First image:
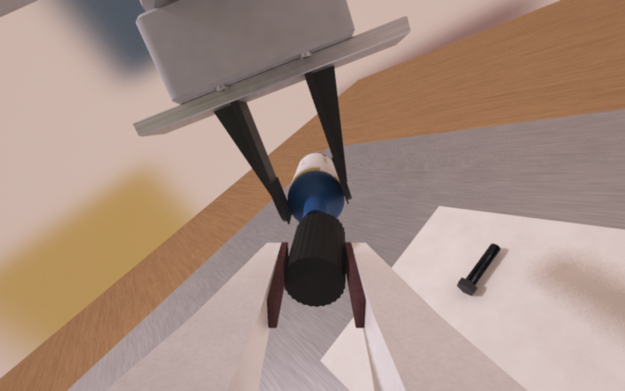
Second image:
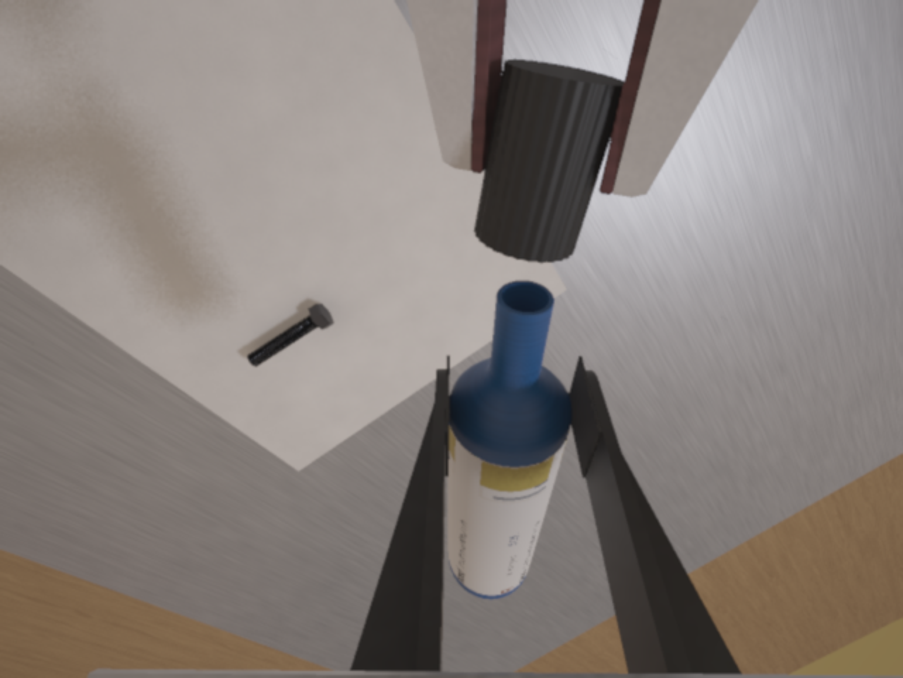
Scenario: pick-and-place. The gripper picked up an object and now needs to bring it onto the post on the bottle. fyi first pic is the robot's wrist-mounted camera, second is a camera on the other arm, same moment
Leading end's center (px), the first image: x=320, y=233
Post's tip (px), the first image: x=315, y=222
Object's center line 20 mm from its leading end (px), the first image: x=315, y=272
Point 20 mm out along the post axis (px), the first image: x=315, y=244
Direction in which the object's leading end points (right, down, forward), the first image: [0.08, -0.40, 0.91]
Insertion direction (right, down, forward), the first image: [0.00, -0.24, 0.97]
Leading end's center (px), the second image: x=524, y=238
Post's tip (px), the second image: x=525, y=296
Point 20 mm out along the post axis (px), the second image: x=540, y=192
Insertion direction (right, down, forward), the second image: [0.00, 0.72, 0.69]
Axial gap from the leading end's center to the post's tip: 11.7 mm
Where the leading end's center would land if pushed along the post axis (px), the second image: x=516, y=295
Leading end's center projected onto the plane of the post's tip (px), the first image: x=320, y=222
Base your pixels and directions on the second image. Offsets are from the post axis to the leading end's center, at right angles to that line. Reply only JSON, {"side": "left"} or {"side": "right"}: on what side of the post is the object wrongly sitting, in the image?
{"side": "left"}
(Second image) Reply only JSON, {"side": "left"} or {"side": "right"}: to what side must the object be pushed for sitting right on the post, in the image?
{"side": "right"}
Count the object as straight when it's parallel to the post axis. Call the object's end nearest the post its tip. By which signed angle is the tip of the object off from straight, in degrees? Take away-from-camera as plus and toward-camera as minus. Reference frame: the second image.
-8.8°
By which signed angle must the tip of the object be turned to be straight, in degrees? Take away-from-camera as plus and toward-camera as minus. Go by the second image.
+8.8°
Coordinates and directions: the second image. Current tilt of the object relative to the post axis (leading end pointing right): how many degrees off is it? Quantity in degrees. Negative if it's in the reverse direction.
-6.4
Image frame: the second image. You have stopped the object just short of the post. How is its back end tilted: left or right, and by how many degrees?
Right, 6.4°
